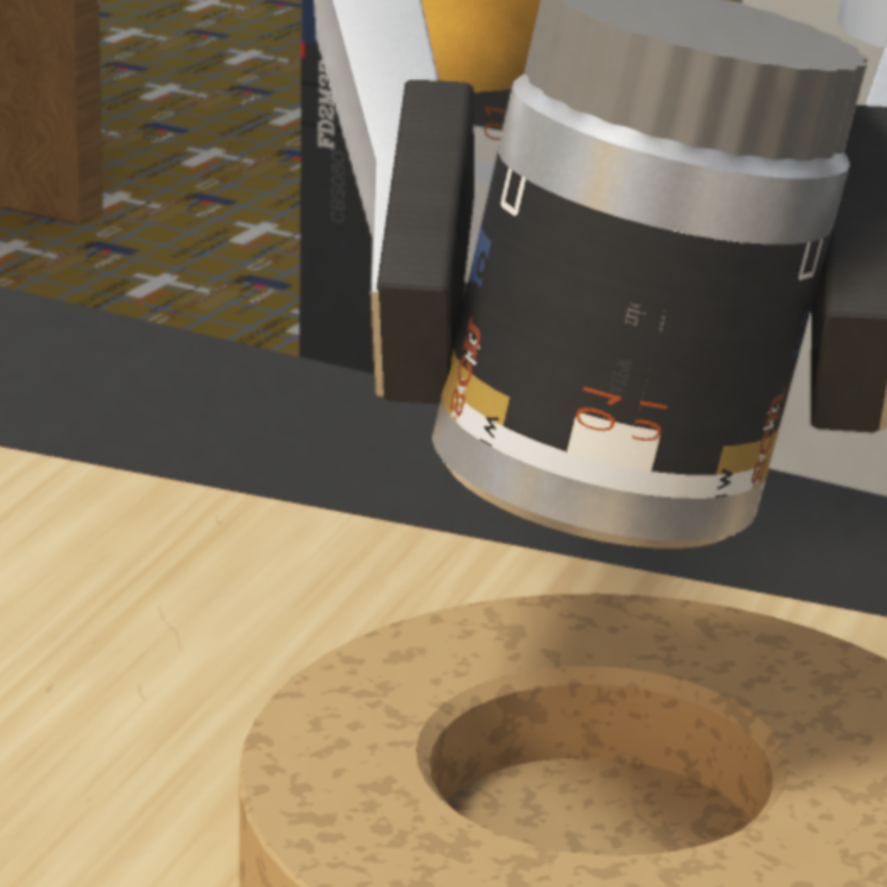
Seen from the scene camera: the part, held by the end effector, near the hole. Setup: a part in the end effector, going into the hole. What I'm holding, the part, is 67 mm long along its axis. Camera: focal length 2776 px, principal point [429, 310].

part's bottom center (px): [591, 484]
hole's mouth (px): [601, 754]
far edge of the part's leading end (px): [592, 434]
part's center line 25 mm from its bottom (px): [632, 316]
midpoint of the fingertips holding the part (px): [633, 361]
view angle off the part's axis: 70°
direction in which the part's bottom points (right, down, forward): [-0.21, 0.93, 0.29]

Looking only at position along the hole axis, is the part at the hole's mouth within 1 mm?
no
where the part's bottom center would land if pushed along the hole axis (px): [578, 737]

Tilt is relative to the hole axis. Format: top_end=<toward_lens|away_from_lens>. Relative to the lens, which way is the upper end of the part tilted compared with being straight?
top_end=away_from_lens

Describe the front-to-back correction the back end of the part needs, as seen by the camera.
Leaning toward the camera

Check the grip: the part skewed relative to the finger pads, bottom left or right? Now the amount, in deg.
10° left

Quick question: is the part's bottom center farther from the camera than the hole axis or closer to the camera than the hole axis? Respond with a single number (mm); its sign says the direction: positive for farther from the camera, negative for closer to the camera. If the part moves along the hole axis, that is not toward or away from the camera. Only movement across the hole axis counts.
4.6
